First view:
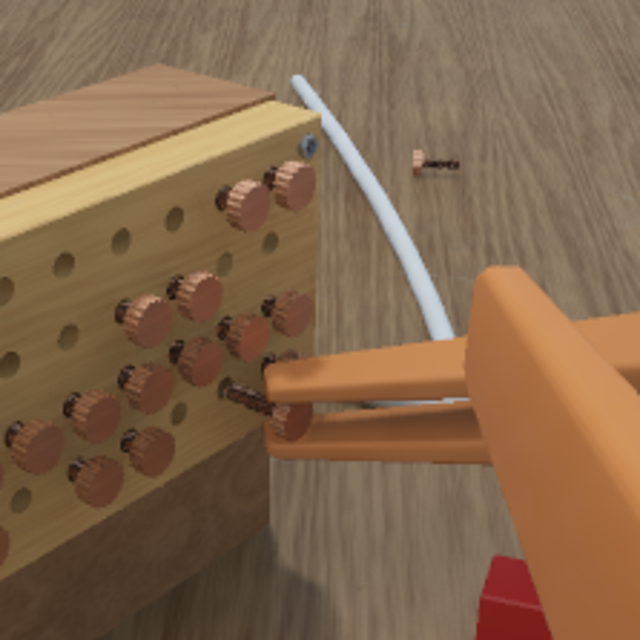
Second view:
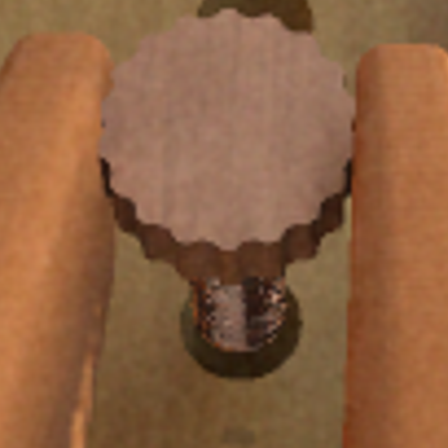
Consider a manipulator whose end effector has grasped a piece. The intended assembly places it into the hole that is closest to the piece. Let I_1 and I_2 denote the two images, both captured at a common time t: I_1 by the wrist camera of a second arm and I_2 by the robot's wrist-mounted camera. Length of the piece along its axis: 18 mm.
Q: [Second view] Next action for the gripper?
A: It's lined up and straight, so guide it straight in.
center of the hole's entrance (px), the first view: (225, 388)
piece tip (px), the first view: (230, 390)
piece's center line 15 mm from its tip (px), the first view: (286, 414)
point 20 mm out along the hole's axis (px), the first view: (298, 420)
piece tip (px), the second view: (239, 310)
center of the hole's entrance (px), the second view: (240, 323)
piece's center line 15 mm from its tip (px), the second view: (230, 165)
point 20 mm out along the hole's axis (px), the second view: (228, 125)
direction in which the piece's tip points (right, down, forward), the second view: [-0.03, 0.37, 0.93]
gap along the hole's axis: 1.6 mm
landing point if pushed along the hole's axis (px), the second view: (240, 324)
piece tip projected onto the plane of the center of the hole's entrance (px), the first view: (225, 388)
